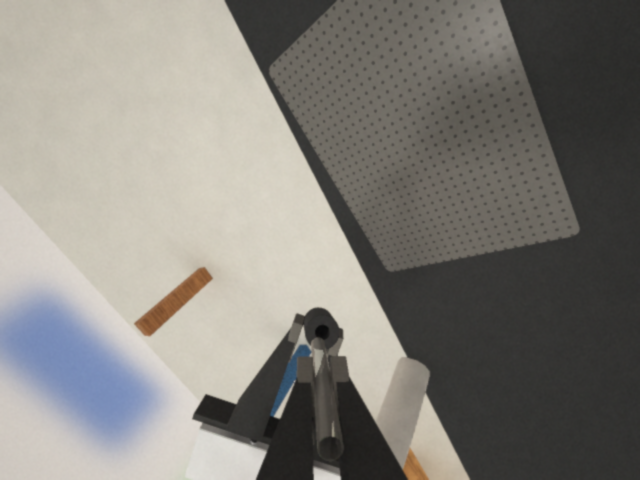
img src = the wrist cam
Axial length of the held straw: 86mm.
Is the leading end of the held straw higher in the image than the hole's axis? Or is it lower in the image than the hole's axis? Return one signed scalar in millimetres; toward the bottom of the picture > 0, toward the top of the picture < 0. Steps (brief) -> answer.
Leading end at (317, 344), hole at (322, 332)
Gap along the axis ≈ 18.8 mm
Pushed straight in, it lands at (315, 336)
Its miss has a component of 3.9 px toward the bottom of the picture
Scale that way ≈ 1.61 px/mm
Offset = 3.9 / 1.61 = 2.4 mm
Answer: +2.4
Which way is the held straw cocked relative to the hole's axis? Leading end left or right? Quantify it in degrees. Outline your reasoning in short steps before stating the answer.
Leading end at (317, 344)
50 mm back along its center line: (323, 388)
If it were straight, that would be at (327, 376)
The difference has a component of 4.2 px left
At about 2.42 px/mm, that's 4.2 / 2.42 = 1.7 mm
Its rear end leans asin(1.7 / 50) = 2° that way, so its leading end points right
Answer: Right, 2°
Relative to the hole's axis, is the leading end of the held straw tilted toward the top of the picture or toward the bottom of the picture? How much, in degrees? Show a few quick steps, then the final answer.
Leading end at (317, 344)
50 mm back along its center line: (323, 388)
If it were straight, that would be at (327, 376)
The difference has a component of 12.0 px toward the bottom of the picture
At about 2.5 px/mm, that's 12.0 / 2.5 = 4.8 mm
Its rear end leans asin(4.8 / 50) = 6° that way, so its leading end points toward the top of the picture
Answer: Up, 6°
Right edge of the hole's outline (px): (330, 332)
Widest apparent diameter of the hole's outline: 16 px
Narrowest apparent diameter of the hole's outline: 15 px
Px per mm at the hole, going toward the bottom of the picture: 1.6
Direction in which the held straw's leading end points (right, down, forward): [-0.05, -0.03, 1.00]
